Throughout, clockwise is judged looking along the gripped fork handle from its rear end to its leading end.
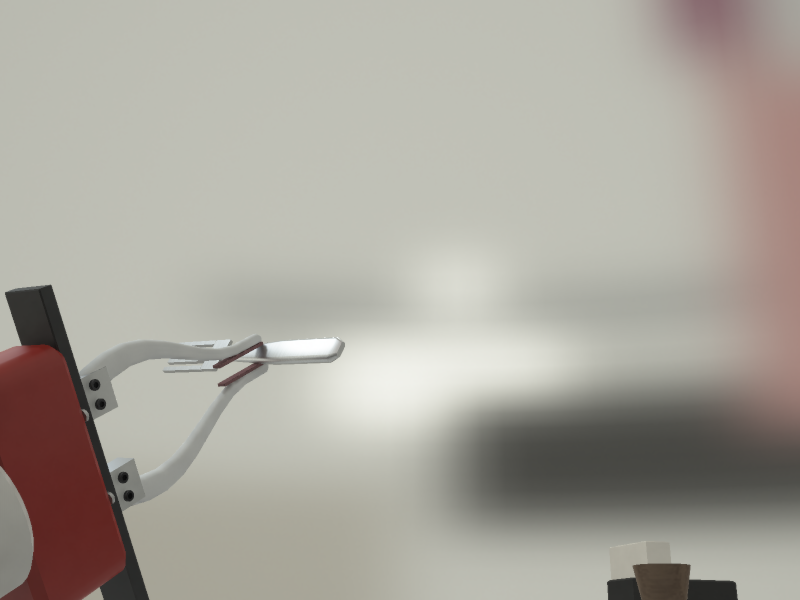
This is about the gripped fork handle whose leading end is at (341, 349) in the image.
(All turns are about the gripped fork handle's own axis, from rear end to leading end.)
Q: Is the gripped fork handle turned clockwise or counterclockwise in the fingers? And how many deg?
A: 31° clockwise
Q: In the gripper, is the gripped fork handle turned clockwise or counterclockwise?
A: Clockwise
